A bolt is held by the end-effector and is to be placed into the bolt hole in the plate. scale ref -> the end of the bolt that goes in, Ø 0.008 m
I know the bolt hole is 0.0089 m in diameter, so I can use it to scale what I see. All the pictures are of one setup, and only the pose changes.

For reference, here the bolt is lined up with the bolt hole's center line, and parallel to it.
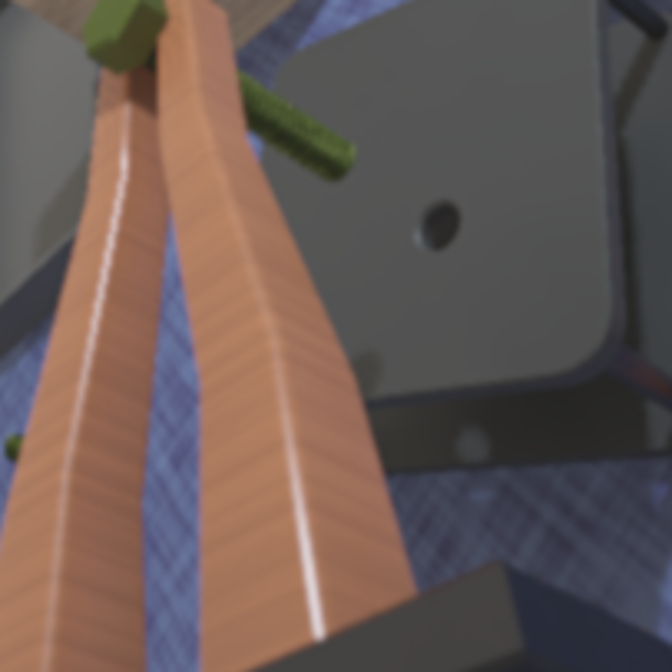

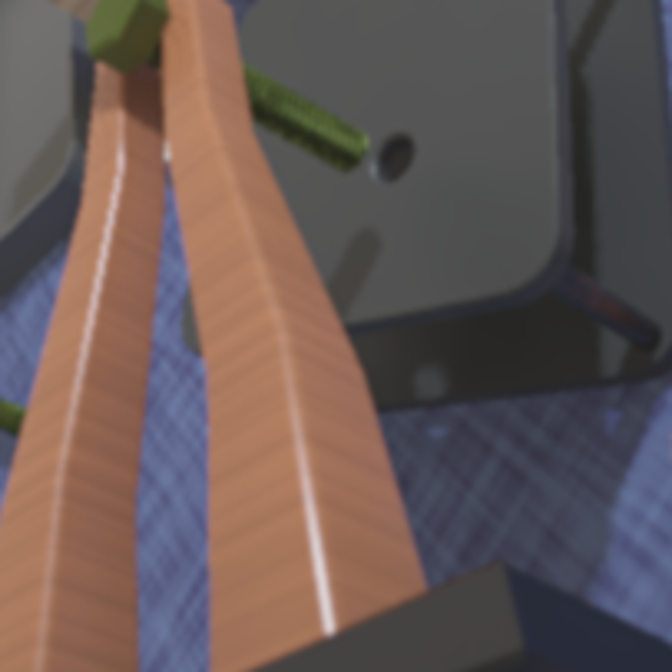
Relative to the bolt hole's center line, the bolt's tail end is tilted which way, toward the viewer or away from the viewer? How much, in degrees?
1° away
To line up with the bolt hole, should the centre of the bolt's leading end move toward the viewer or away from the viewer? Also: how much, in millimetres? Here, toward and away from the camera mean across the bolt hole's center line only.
5 mm away
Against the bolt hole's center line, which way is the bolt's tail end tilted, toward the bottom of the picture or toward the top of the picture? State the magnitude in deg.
3° down
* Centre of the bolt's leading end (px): (352, 152)
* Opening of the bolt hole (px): (392, 158)

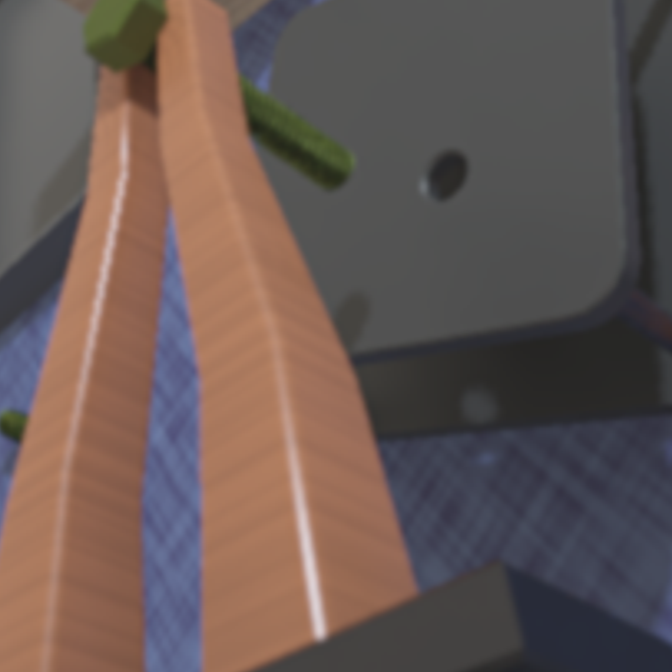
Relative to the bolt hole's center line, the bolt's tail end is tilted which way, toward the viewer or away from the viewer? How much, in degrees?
1° away
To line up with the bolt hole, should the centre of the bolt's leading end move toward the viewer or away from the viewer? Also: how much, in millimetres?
3 mm toward
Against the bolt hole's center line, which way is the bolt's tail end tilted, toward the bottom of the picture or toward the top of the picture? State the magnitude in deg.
1° up
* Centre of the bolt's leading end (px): (337, 171)
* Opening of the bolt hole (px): (444, 175)

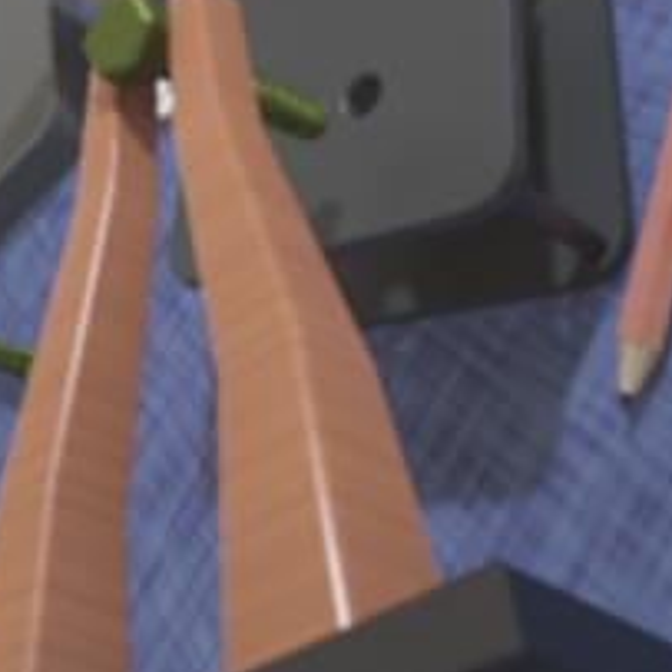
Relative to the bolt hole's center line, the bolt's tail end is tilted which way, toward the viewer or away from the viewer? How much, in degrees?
14° toward
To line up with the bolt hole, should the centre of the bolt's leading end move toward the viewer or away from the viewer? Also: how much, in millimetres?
7 mm away
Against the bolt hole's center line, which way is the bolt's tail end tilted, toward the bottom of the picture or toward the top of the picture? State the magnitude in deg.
4° down
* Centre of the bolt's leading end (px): (311, 121)
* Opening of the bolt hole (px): (361, 95)

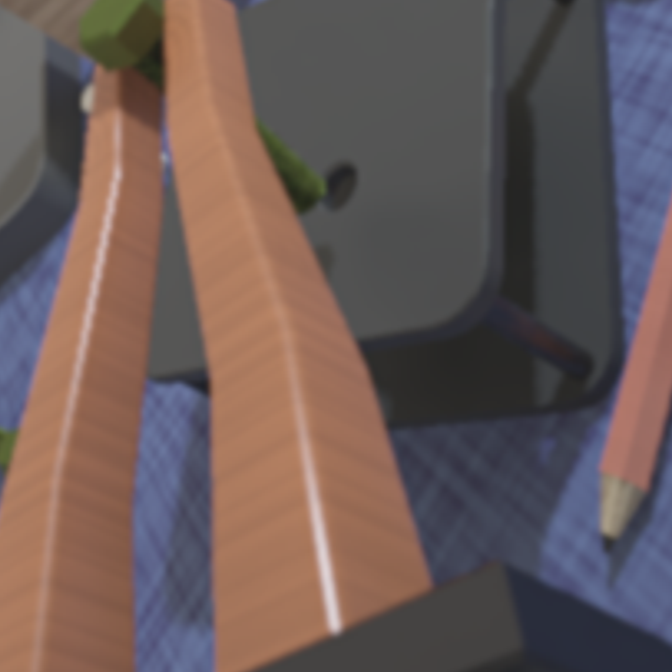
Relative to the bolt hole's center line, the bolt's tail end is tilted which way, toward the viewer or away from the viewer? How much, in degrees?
2° toward
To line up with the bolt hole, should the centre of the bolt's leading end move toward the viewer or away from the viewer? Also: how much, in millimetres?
6 mm away
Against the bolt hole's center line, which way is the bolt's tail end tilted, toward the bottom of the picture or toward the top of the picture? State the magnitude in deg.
9° up
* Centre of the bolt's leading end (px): (307, 196)
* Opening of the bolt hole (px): (335, 186)

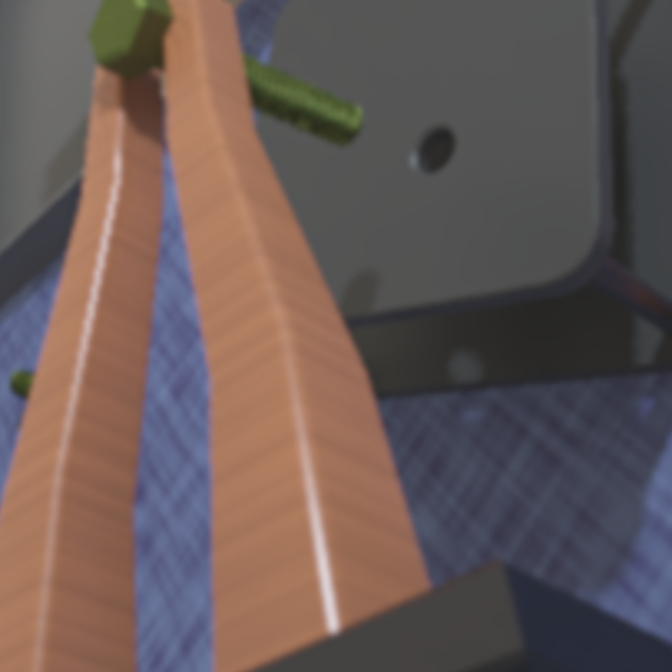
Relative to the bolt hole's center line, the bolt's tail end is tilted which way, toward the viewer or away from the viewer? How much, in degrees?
7° toward
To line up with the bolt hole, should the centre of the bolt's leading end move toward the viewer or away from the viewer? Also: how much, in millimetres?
1 mm away
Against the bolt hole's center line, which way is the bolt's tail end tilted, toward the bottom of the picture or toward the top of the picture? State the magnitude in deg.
7° down
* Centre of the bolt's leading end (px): (346, 125)
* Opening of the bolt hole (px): (433, 149)

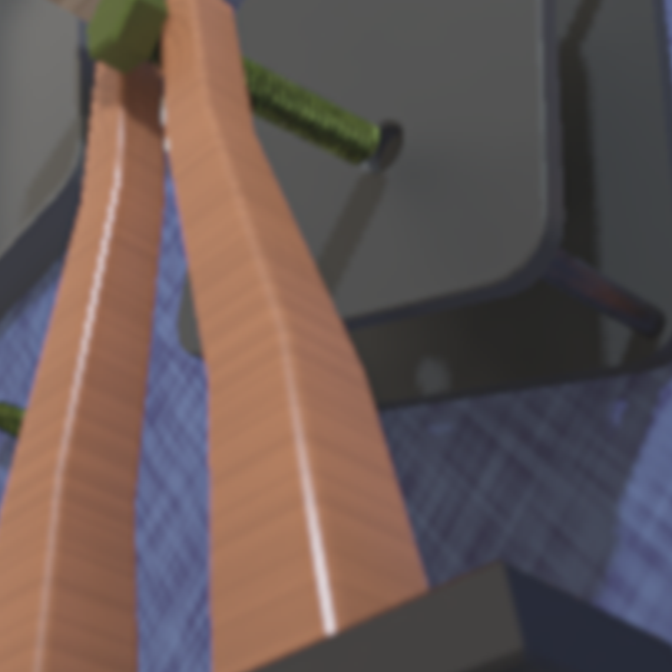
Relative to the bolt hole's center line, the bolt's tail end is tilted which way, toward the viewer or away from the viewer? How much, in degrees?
2° away
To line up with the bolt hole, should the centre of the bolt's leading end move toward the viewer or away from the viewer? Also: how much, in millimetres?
2 mm away
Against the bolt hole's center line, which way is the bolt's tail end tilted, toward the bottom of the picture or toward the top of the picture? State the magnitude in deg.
3° down
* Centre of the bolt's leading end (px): (363, 144)
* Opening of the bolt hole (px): (381, 146)

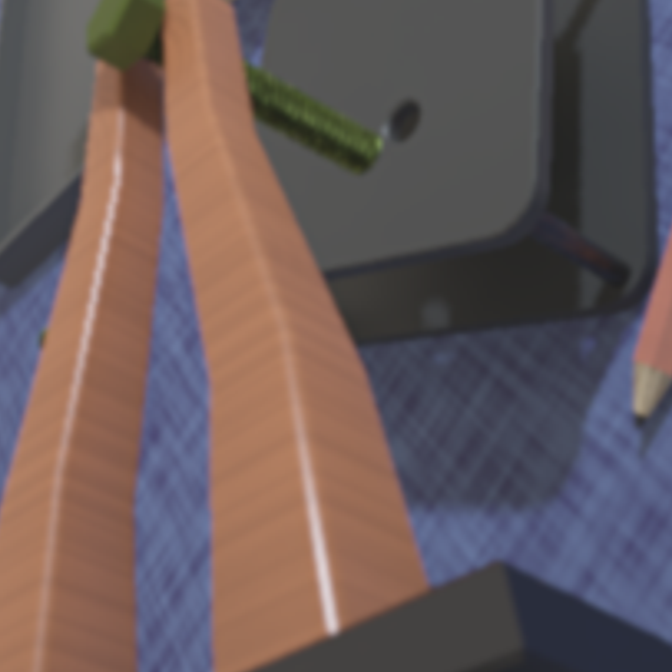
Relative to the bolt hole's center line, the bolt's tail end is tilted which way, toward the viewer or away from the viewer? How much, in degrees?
6° away
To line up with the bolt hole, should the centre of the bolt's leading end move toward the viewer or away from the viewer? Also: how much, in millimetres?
32 mm away
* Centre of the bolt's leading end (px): (366, 154)
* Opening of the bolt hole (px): (401, 121)
